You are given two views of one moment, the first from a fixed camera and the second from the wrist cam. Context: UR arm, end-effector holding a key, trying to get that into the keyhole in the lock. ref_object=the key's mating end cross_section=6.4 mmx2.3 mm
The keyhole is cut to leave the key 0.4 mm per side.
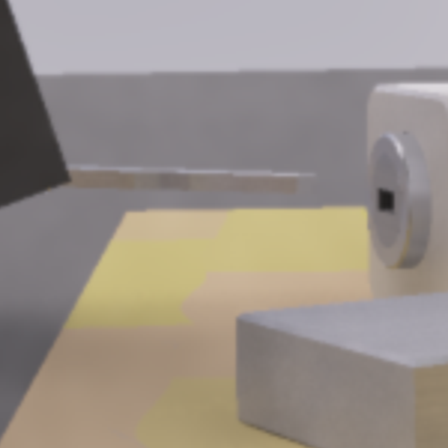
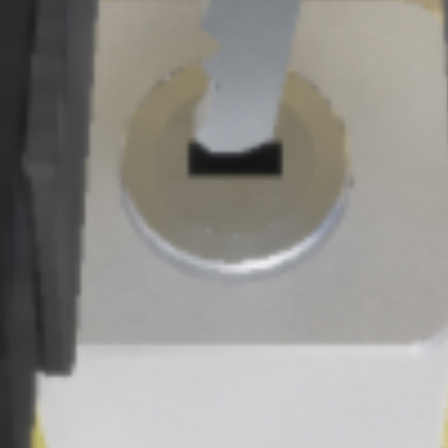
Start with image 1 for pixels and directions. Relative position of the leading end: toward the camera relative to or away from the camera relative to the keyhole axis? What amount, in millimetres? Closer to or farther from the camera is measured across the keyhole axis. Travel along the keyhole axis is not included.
toward, 0.9 mm
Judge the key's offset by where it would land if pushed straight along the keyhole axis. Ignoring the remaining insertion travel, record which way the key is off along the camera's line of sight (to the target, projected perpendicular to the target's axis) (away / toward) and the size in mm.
Toward, 0.9 mm
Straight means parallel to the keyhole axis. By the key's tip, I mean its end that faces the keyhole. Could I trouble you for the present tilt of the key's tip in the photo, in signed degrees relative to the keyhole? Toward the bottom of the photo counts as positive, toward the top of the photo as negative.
+4°
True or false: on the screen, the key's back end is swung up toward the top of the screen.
True
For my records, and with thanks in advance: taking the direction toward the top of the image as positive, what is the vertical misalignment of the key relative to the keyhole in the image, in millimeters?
+2.6 mm
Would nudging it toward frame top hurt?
Yes
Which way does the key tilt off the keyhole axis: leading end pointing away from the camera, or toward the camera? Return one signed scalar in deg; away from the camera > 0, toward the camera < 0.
-4
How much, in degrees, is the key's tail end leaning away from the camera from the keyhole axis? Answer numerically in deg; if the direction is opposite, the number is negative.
4
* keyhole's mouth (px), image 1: (386, 201)
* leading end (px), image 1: (315, 184)
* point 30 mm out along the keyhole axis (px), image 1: (161, 211)
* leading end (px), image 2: (224, 138)
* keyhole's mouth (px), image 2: (234, 159)
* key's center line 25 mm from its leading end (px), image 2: (247, 5)
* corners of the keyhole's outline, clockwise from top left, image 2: (188, 141), (281, 141), (281, 177), (187, 177)
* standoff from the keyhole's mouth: 9.9 mm
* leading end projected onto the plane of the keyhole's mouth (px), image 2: (226, 191)
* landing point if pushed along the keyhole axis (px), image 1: (387, 181)
